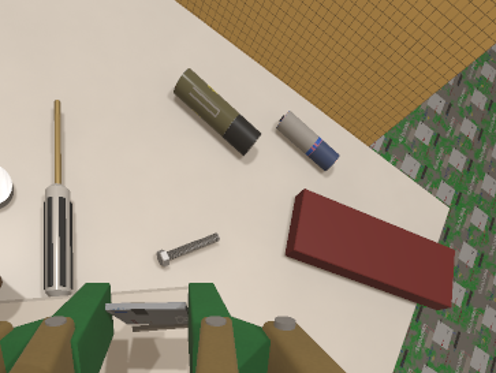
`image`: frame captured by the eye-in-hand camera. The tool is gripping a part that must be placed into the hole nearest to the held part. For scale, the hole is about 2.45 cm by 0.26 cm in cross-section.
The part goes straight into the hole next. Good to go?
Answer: Not yet. Swing the part's back end 3.3 deg right, pivoting on its leading end. Turn it 4.3 deg counterclockwise, as seen from its back end. Then slide it straight in.
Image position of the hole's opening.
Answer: [161, 326]
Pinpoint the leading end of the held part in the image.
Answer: [158, 321]
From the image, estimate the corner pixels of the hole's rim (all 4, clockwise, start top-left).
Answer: [132, 326], [189, 321], [190, 327], [132, 332]
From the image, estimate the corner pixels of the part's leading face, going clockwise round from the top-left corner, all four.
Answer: [127, 319], [190, 318], [190, 324], [127, 324]
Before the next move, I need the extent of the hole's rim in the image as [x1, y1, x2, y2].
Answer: [132, 321, 190, 332]
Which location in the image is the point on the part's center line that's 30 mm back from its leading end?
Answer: [146, 307]
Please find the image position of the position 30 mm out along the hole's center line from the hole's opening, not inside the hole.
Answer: [155, 315]
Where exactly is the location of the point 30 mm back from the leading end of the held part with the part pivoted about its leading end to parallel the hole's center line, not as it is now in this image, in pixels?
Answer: [152, 306]
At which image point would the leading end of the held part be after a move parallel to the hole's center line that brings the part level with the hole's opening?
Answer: [161, 327]
